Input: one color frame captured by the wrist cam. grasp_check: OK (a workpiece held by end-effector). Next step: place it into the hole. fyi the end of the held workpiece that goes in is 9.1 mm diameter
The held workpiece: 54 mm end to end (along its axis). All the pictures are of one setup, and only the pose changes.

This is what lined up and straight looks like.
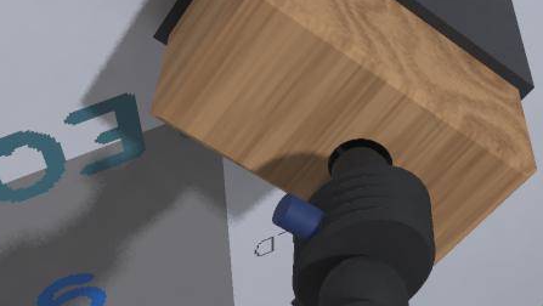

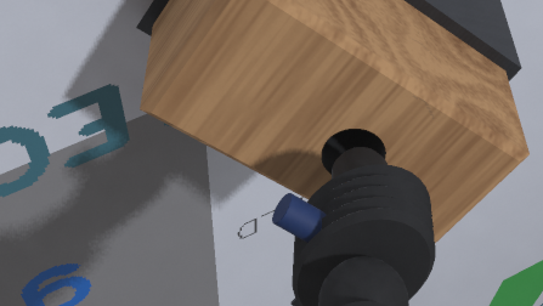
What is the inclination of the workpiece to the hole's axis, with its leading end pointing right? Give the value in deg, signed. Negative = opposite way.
+3
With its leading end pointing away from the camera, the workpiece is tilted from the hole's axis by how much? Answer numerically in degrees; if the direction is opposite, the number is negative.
+2
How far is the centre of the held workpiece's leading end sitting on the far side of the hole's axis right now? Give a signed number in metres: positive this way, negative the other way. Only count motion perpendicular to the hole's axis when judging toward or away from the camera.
+0.0016
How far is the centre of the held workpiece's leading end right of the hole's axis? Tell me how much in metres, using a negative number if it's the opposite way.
+0.0009
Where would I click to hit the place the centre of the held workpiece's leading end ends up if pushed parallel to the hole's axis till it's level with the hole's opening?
(360, 162)
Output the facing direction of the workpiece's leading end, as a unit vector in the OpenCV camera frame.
[-0.01, -0.71, 0.70]

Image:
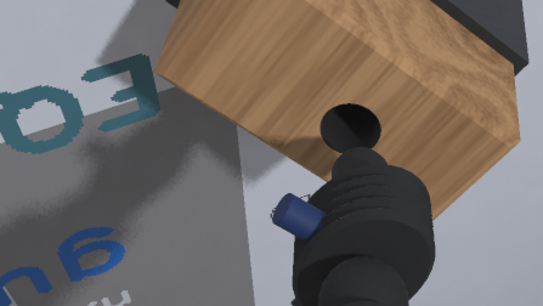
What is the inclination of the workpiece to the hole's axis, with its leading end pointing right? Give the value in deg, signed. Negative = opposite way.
-4
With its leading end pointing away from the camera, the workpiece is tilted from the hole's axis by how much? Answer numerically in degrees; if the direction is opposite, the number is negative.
+1
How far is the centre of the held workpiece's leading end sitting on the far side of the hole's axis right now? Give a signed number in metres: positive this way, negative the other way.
-0.0011
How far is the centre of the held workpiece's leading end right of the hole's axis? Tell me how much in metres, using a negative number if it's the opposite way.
+0.0022
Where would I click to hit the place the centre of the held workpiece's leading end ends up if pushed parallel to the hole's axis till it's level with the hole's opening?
(364, 125)
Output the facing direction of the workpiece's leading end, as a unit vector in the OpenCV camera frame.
[-0.01, -0.71, 0.70]

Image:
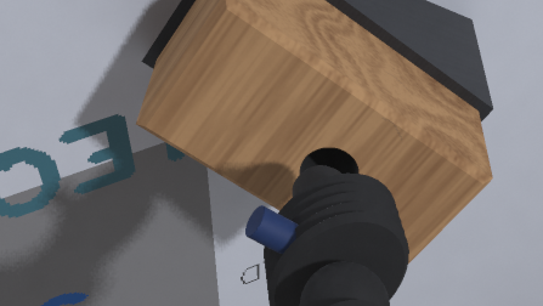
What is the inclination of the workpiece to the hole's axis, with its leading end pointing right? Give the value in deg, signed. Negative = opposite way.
-7
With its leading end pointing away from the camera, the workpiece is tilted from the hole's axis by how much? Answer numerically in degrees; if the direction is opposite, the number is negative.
+1
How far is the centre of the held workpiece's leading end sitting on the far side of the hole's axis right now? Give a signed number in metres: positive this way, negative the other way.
-0.0046
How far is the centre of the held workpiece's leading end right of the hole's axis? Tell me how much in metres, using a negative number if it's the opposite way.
-0.0016
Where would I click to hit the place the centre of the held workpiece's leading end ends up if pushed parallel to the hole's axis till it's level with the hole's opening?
(320, 149)
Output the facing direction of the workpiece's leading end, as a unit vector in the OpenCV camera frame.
[-0.13, -0.64, 0.75]

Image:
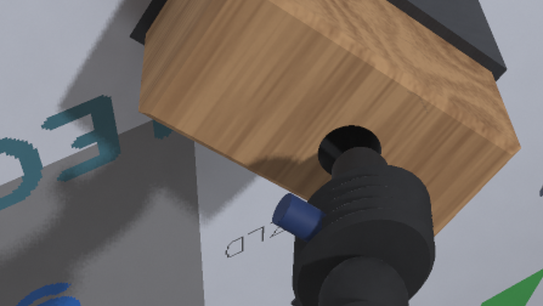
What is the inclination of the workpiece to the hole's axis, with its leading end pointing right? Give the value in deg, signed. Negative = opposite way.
+5
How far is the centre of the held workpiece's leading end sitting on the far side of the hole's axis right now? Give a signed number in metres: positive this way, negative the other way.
+0.0007
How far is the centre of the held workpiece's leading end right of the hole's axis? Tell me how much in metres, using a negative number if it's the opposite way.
+0.0013
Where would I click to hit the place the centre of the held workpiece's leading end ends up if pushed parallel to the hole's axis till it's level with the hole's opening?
(358, 154)
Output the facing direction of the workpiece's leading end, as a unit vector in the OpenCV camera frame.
[-0.01, -0.71, 0.70]

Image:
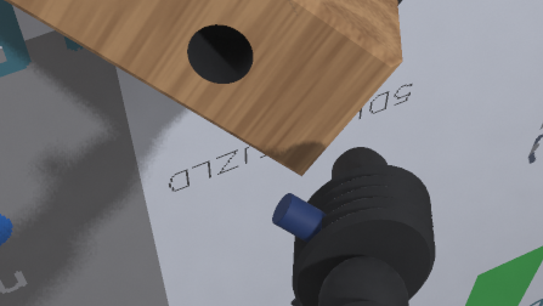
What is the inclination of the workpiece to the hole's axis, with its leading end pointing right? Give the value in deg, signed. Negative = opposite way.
0
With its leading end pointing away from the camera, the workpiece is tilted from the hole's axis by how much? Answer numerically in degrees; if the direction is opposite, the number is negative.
0
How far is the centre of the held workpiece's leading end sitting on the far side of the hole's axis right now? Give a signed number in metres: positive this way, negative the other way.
+0.0115
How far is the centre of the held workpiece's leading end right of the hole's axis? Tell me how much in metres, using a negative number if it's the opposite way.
+0.0231
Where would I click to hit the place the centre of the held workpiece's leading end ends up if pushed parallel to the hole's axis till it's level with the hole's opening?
(359, 129)
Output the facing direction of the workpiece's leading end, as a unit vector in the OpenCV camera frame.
[-0.01, -0.71, 0.70]

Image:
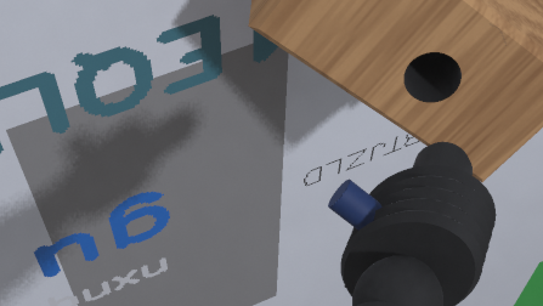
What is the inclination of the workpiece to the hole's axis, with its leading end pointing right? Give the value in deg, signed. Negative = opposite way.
+16
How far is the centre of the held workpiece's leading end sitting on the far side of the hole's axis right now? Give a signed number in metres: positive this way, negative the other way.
-0.0028
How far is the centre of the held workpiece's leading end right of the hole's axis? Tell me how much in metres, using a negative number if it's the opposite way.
+0.0006
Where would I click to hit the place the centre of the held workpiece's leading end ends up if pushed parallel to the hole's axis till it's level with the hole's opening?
(434, 63)
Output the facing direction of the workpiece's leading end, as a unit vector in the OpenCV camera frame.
[0.27, -0.72, 0.64]

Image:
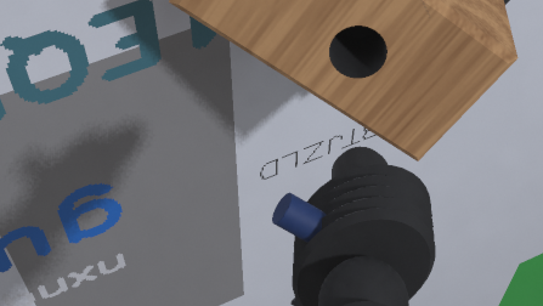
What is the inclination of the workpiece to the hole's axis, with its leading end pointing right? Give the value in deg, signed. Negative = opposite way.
0
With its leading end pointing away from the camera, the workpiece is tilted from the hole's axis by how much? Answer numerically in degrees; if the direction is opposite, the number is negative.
0
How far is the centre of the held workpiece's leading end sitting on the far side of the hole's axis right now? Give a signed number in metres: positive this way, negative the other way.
+0.0039
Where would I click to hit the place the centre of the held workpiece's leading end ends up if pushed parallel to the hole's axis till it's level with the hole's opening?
(358, 72)
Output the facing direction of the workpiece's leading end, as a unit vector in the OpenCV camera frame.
[-0.01, -0.71, 0.70]
